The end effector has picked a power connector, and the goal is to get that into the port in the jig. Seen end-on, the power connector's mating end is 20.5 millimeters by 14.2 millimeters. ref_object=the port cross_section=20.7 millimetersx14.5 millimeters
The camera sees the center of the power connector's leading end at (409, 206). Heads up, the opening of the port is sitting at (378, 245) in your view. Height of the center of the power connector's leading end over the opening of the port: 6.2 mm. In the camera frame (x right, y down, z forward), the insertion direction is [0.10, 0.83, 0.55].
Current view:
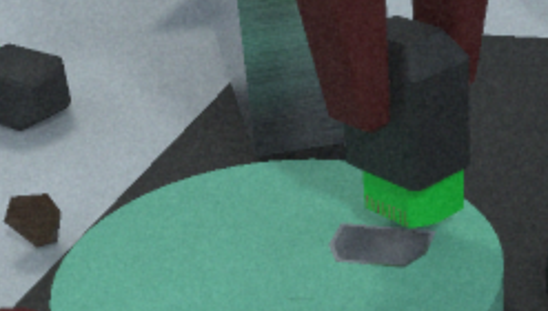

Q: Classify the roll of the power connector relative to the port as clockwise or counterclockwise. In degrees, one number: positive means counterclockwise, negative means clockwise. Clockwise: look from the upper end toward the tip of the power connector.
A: -32
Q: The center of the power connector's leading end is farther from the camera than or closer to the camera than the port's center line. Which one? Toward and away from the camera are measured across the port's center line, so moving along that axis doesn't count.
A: farther
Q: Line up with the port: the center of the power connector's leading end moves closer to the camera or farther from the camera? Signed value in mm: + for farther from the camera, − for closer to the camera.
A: -5.9
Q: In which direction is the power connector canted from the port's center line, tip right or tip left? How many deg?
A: 0°
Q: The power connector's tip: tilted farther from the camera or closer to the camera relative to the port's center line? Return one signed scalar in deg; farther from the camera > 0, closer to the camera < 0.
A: 0
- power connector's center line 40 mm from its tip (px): (401, 39)
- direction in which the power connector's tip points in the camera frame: [0.10, 0.83, 0.55]
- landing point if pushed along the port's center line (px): (410, 230)
